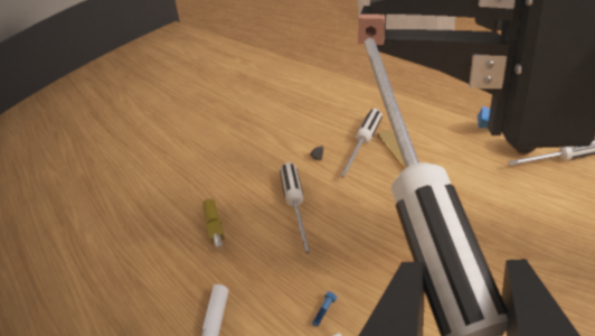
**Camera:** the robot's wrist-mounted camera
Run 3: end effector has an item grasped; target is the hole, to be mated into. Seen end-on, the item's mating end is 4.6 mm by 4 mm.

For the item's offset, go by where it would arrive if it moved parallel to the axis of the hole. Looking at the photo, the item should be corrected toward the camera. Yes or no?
Yes
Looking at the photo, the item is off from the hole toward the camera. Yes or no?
No
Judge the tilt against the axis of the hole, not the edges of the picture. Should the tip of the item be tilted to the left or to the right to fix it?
The tip should be tilted to the right.
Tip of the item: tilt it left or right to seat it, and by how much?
Right by 21.2°
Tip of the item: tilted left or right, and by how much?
Left by 21.2°
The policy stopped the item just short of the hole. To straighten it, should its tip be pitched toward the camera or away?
Its tip should be pitched away from the camera.
